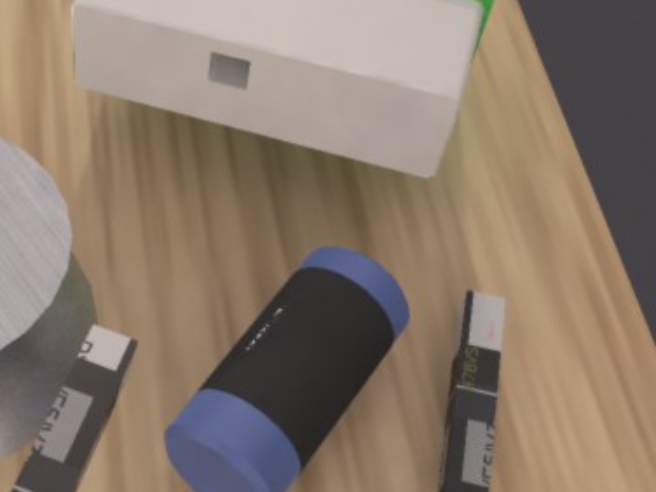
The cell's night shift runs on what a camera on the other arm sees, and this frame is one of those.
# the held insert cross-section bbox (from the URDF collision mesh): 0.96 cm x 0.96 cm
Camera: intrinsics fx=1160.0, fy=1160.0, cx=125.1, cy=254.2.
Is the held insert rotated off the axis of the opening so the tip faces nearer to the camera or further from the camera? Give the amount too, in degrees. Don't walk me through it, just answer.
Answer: 12 deg further
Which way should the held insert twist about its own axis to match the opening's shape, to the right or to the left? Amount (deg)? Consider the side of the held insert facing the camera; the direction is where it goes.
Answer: 5 deg left
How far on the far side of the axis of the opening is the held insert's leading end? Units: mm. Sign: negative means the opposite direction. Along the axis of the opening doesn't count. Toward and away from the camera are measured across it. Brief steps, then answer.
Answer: Tip at (111, 348), opening at (228, 71)
Gap along the axis ≈ 87.0 mm
Pushed straight in, it lands at (230, 59)
Its miss has a component of 11.8 px nearer to the camera
Scale that way ≈ 2.89 px/mm
Offset = 11.8 / 2.89 = 4.1 mm
Final answer: -4.1
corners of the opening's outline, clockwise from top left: (210, 51), (250, 61), (246, 90), (207, 80)
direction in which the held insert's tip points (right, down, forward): [0.31, -0.63, 0.71]
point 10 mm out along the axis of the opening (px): (217, 99)
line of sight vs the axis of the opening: 46 deg
